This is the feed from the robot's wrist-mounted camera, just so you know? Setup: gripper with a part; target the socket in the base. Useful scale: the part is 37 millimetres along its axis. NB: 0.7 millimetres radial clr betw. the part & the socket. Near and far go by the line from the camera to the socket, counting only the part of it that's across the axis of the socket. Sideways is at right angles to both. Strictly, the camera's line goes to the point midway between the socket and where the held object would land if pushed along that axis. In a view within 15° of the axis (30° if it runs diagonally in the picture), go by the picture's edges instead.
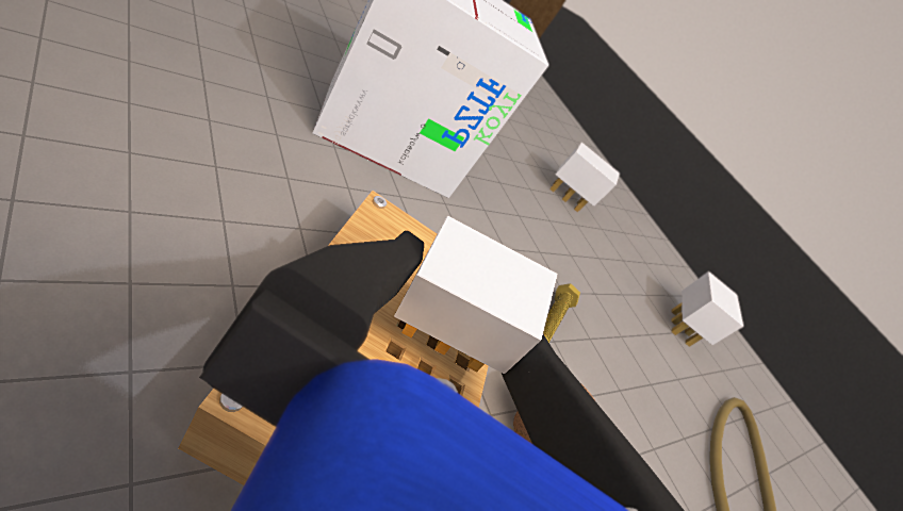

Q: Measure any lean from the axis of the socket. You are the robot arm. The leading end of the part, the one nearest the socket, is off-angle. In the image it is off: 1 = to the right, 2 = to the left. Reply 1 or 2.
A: 1
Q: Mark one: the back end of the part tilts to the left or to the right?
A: left
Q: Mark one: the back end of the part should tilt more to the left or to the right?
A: right
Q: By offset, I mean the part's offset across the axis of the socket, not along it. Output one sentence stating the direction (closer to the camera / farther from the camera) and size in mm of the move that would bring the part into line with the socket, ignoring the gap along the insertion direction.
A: Move it 3.3 mm closer to the camera.
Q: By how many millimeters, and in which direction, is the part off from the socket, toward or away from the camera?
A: 3.3 mm away from the camera
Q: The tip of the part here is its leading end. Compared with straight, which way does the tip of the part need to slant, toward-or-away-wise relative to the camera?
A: Toward the camera
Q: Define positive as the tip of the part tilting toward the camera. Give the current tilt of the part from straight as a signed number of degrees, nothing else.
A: -13
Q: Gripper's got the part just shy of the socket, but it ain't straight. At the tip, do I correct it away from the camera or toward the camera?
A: Toward
